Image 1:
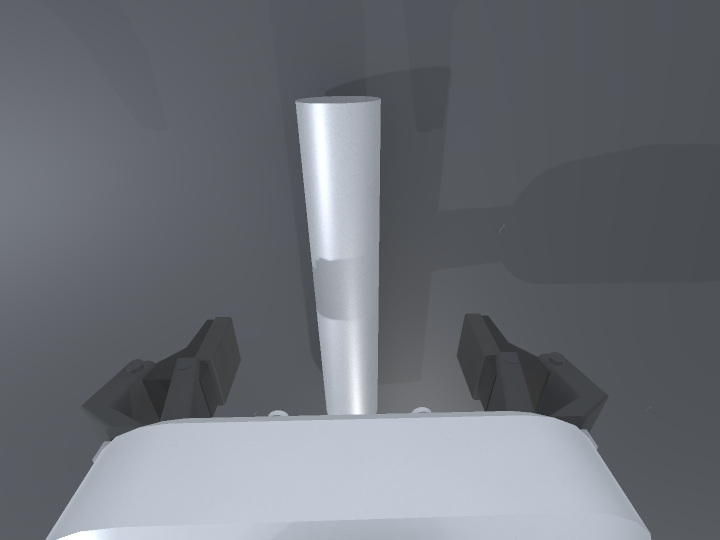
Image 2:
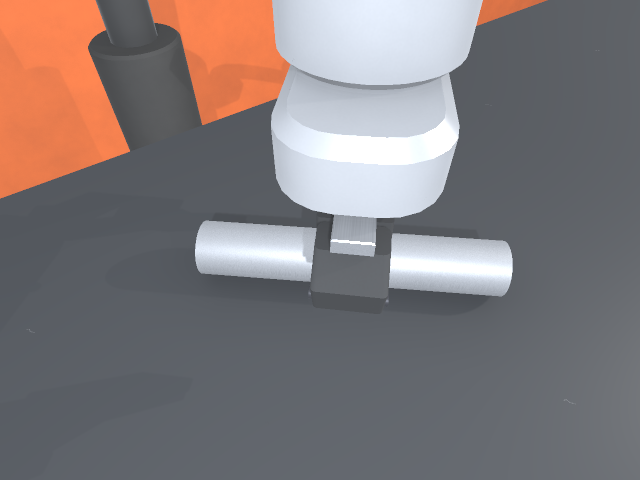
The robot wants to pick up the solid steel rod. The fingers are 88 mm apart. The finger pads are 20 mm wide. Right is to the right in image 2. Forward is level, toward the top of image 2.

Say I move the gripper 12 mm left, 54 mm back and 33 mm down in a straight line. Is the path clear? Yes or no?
No
